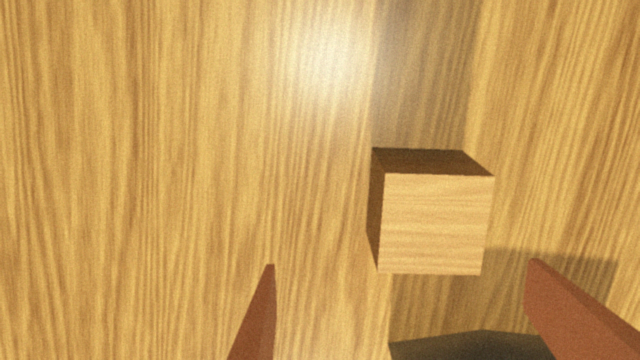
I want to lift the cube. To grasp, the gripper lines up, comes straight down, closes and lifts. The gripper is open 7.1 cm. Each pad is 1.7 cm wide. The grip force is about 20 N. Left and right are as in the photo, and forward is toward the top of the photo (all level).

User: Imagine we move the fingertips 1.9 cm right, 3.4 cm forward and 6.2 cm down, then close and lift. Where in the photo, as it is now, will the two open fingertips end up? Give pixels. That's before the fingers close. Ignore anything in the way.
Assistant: [334, 127] and [517, 124]

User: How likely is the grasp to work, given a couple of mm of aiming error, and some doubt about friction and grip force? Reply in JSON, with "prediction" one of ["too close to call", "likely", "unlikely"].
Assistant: {"prediction": "unlikely"}

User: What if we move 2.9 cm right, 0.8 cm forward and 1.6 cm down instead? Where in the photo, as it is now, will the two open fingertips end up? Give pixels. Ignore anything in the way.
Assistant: [370, 239] and [597, 235]

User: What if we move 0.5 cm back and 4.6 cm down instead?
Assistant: [285, 236] and [472, 232]

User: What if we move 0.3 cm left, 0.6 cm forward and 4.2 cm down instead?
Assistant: [276, 214] and [470, 210]

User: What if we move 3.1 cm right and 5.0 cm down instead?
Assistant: [365, 220] and [549, 216]
